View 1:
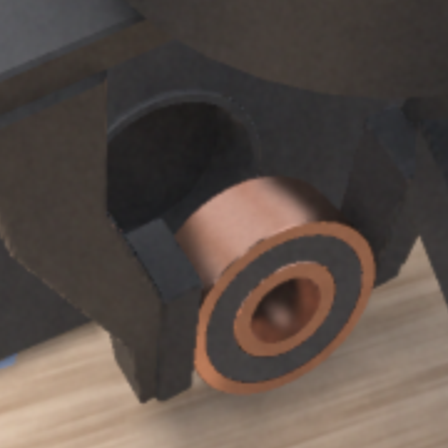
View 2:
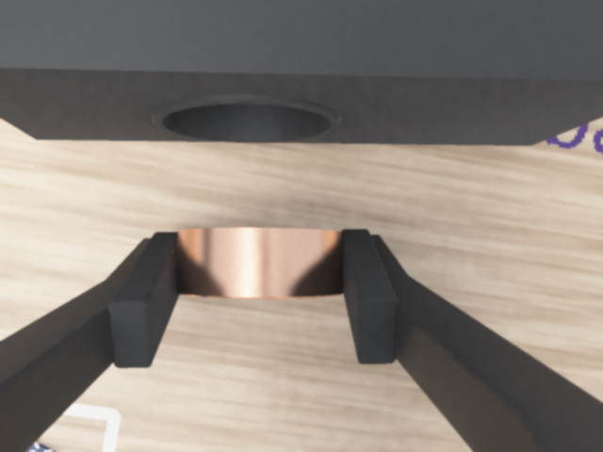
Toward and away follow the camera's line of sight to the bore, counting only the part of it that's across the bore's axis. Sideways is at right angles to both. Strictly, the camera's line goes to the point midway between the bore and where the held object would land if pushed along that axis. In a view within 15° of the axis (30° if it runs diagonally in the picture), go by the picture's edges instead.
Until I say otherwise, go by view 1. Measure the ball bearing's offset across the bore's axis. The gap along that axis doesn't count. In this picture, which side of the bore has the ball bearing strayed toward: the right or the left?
It has strayed toward the right.

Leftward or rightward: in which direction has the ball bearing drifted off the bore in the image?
Rightward

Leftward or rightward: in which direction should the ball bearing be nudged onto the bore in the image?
Leftward

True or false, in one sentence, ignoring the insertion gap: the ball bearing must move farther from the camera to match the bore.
False, it must not move farther from the camera.

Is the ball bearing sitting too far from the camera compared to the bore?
Yes

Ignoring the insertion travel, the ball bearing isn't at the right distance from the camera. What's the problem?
It's too far from the camera.
